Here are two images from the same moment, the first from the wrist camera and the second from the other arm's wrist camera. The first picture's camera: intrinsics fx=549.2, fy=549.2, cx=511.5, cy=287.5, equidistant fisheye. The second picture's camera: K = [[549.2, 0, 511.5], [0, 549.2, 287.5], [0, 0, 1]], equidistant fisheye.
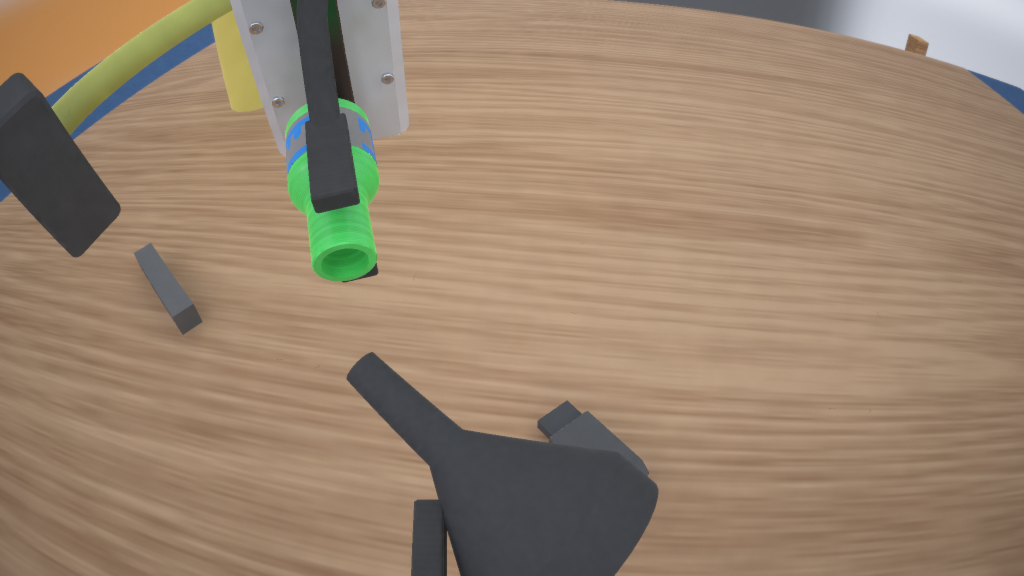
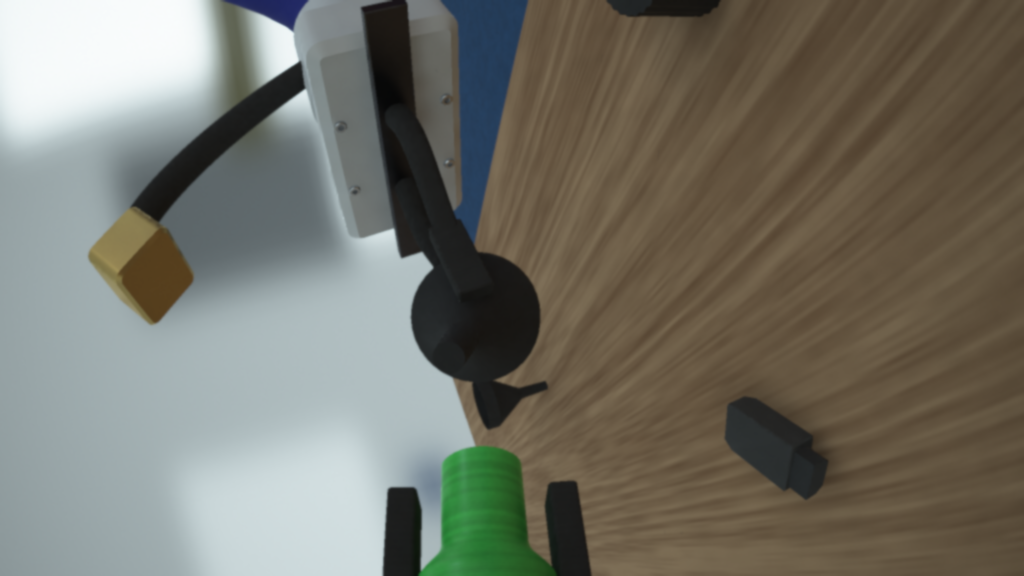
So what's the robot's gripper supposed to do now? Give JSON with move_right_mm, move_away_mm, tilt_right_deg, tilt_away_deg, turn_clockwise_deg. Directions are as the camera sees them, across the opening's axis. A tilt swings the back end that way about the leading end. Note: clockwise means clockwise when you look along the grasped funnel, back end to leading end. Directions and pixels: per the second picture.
{"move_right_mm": 7.0, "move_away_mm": -0.5, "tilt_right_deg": -8, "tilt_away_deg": -33, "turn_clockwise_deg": 0}
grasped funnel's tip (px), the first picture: (360, 366)
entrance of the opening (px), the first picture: (344, 263)
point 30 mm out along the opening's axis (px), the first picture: (364, 374)
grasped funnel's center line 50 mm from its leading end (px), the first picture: (541, 530)
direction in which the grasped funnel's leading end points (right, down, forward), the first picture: [-0.75, -0.64, 0.17]
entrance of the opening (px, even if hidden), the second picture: (481, 466)
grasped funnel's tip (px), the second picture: (448, 358)
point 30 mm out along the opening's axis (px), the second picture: (477, 360)
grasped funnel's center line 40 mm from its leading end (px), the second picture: (470, 325)
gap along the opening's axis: 31.1 mm
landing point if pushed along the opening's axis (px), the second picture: (447, 468)
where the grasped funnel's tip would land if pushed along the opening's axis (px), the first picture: (340, 247)
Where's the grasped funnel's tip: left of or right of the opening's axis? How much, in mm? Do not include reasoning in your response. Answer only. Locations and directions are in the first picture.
left, 0.6 mm
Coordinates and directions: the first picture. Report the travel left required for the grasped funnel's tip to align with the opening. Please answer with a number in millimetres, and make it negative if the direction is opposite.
-0.6
